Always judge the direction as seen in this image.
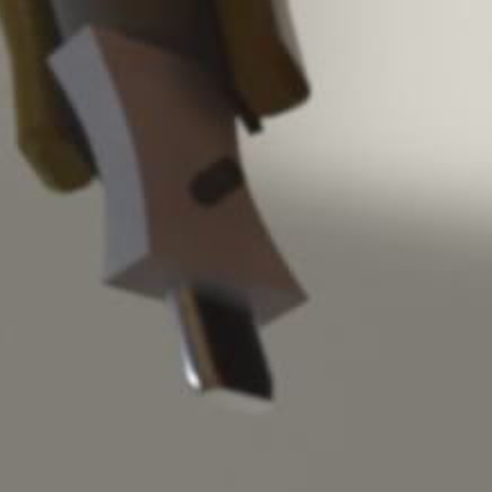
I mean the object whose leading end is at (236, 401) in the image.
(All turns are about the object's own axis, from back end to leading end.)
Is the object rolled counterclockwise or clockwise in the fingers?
counterclockwise

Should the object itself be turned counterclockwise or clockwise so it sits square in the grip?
clockwise
